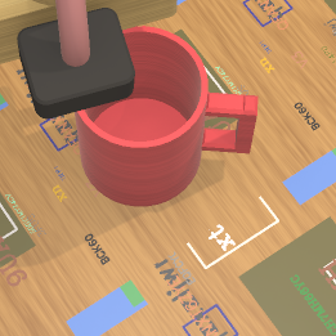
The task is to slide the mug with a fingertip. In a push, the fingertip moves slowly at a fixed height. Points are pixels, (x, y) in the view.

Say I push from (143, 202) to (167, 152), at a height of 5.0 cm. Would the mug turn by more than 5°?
Yes.
